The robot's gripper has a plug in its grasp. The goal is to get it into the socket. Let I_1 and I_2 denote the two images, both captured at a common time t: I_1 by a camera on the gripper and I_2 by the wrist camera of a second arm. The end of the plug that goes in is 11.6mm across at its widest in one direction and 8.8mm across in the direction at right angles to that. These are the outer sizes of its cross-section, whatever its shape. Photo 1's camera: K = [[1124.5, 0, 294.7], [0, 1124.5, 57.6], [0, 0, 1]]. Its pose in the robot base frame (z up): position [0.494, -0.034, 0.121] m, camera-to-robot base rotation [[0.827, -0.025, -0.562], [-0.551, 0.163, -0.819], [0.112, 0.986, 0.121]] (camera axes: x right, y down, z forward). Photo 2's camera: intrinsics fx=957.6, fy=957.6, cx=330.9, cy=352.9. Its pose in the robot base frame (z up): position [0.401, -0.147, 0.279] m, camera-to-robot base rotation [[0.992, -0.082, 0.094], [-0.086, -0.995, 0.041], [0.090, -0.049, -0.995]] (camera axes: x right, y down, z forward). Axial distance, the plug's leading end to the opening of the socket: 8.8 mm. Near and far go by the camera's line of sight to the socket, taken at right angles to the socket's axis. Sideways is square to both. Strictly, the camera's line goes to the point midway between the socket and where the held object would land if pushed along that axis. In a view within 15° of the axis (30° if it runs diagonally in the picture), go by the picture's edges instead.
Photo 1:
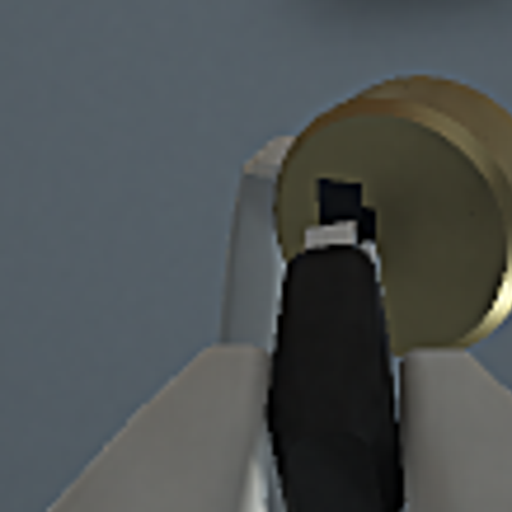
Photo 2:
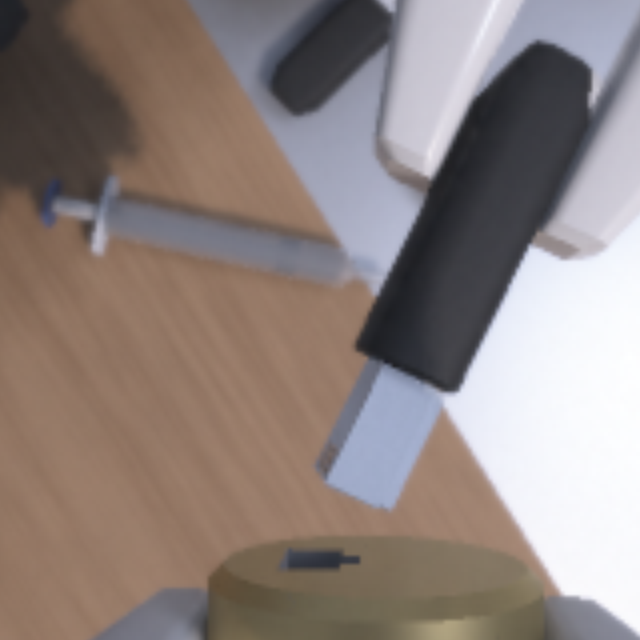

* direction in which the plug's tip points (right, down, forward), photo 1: [0.04, -0.19, 0.98]
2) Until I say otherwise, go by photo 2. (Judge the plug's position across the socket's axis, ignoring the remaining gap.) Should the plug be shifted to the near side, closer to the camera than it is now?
No
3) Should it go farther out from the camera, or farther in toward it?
Farther out from the camera, 2.9 mm.
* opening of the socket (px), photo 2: [312, 559]
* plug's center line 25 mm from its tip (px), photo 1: [336, 345]
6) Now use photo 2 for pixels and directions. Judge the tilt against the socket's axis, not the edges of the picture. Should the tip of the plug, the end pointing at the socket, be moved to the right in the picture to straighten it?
Yes
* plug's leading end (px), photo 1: [337, 264]
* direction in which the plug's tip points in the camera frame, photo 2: [-0.44, 0.90, -0.02]
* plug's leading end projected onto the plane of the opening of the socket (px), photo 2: [343, 564]
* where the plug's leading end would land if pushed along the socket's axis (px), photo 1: [364, 242]
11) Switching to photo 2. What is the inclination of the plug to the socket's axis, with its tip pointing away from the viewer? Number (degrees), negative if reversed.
-1
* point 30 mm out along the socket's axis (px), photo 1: [232, 300]
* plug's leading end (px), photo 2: [344, 488]
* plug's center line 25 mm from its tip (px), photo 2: [439, 293]
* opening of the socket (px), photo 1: [340, 220]
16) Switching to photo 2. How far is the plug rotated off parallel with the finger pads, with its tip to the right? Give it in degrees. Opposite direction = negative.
0
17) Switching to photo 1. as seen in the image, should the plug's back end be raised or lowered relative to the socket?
it should be raised.
